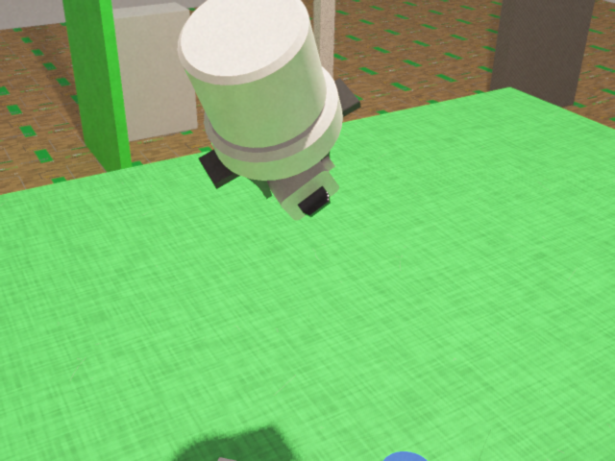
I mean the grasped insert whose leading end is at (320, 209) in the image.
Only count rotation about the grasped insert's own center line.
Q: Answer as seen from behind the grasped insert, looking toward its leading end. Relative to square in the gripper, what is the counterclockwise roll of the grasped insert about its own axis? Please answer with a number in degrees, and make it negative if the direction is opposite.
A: -12
